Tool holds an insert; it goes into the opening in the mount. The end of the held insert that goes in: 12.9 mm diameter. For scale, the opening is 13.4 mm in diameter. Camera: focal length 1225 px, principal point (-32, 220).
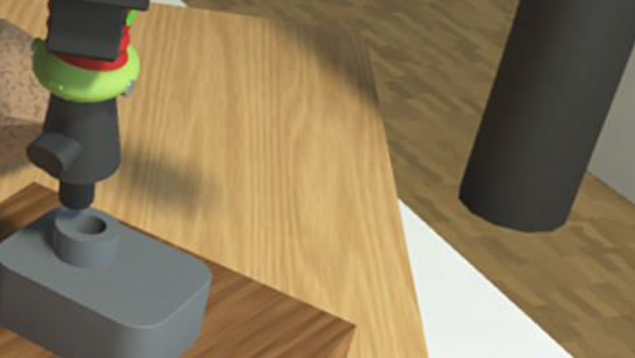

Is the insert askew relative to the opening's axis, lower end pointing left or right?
Right

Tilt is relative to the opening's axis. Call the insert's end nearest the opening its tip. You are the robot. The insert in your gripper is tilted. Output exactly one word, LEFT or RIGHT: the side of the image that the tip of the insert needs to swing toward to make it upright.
LEFT

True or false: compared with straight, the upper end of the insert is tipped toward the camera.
True

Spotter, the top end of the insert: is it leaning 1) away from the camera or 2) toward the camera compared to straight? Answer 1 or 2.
2

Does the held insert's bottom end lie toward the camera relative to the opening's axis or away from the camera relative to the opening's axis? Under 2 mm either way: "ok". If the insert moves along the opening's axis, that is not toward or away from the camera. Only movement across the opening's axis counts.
Away

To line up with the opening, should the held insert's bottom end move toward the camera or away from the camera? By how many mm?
Toward, 2.8 mm

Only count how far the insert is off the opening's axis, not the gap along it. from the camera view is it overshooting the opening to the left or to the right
to the left
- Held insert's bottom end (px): (76, 198)
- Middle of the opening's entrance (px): (88, 224)
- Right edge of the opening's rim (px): (106, 227)
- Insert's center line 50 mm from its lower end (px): (83, 87)
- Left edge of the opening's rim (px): (69, 221)
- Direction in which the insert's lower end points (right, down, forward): [0.01, 0.71, 0.70]
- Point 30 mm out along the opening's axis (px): (99, 151)
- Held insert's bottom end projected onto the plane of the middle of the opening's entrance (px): (73, 218)
